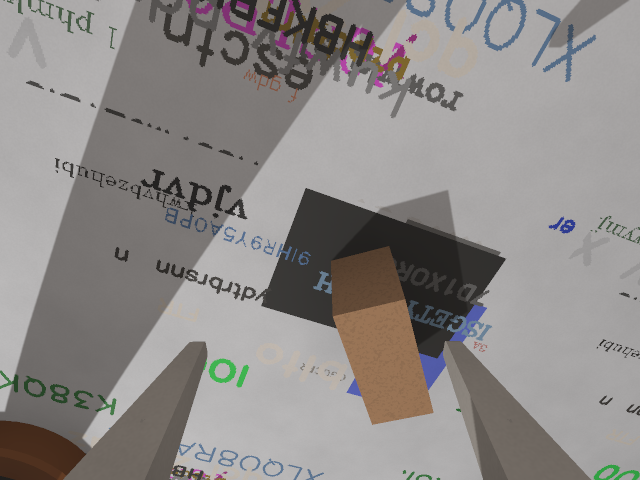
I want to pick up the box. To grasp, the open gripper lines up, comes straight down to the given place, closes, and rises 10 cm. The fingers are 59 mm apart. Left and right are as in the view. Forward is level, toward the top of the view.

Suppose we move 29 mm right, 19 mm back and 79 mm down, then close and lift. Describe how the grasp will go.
It slips out as the fingers close.

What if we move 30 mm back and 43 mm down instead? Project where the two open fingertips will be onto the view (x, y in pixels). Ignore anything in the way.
(246, 326) and (402, 326)

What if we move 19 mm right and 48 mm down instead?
(294, 252) and (461, 252)

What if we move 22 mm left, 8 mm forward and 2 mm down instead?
(113, 317) and (355, 316)

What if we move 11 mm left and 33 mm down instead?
(200, 274) and (383, 274)

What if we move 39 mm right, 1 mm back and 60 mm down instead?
(349, 239) and (503, 238)

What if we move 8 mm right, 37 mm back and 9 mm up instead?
(246, 474) and (464, 474)

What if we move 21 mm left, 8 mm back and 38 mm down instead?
(175, 286) and (347, 285)
